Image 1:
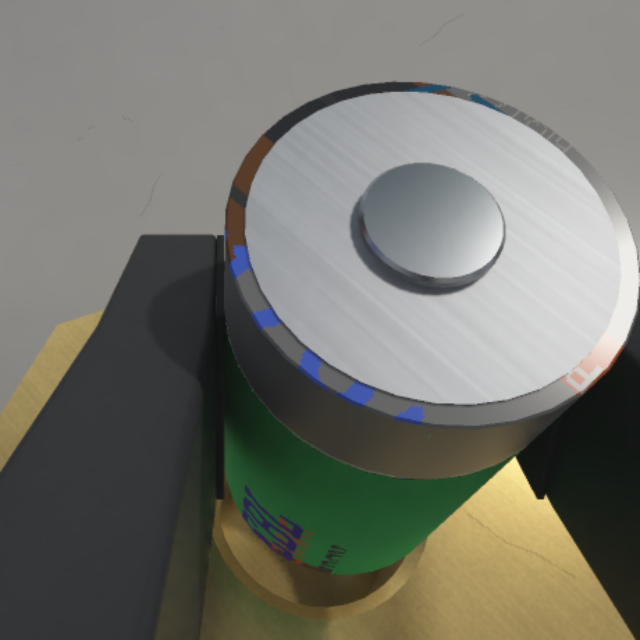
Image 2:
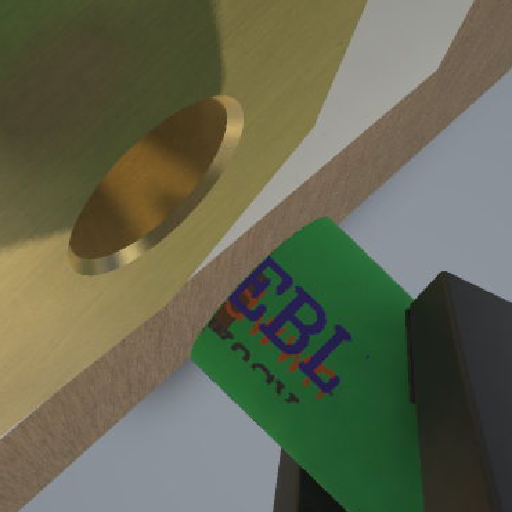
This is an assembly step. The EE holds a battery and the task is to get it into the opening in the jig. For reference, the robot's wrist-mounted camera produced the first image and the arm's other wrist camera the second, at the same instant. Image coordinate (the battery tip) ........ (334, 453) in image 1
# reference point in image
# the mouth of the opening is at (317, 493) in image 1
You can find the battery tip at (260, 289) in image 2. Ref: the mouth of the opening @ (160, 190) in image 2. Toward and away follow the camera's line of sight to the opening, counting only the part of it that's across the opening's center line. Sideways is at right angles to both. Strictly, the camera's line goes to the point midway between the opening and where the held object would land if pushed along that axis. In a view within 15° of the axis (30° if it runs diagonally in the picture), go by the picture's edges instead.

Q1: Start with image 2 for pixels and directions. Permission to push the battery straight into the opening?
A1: Yes. It's lined up and straight, so guide it straight in.
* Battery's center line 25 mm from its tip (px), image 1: (360, 391)
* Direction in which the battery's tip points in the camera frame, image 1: [0.00, 0.56, 0.83]
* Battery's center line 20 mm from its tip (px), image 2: (346, 372)
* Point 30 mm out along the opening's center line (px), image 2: (289, 316)
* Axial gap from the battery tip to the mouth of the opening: 23.4 mm
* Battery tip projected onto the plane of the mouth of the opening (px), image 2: (160, 191)
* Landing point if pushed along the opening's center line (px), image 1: (318, 493)
